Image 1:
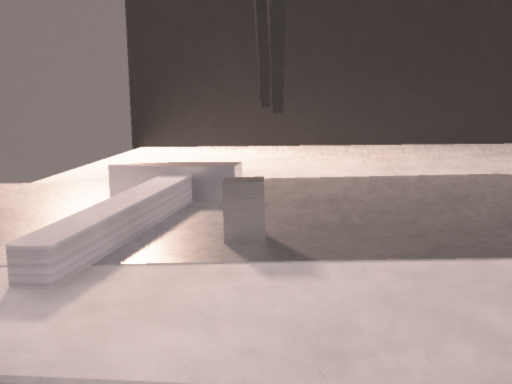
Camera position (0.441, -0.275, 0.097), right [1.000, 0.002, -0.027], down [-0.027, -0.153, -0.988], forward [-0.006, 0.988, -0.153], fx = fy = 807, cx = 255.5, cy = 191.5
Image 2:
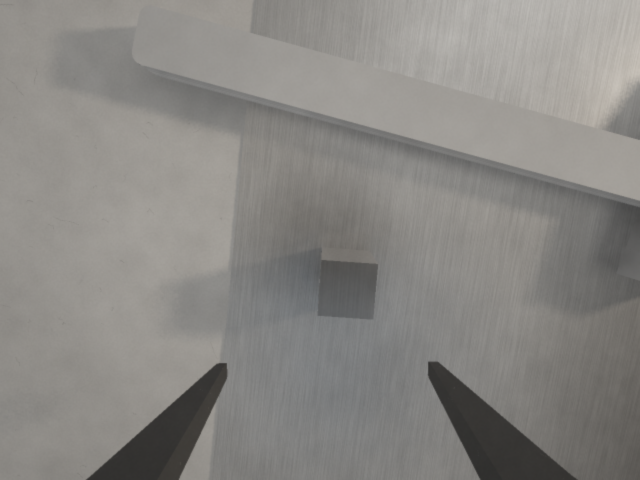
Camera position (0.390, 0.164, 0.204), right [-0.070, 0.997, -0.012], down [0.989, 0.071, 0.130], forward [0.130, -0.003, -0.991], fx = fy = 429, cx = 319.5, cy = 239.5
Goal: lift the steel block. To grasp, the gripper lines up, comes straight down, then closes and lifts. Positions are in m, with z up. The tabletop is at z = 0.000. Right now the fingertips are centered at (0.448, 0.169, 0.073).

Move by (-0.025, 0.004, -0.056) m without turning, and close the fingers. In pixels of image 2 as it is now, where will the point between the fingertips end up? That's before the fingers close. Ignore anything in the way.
(340, 260)

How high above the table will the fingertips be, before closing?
0.018 m

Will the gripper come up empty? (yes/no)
no

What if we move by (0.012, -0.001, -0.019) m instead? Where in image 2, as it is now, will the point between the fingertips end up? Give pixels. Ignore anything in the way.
(320, 378)

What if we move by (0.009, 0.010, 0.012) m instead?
(358, 416)

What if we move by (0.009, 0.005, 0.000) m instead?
(340, 397)

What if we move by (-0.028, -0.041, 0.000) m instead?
(203, 273)

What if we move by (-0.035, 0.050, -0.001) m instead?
(496, 271)

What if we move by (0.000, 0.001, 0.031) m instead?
(332, 421)

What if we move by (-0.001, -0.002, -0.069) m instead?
(322, 305)

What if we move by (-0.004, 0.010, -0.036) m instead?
(351, 323)
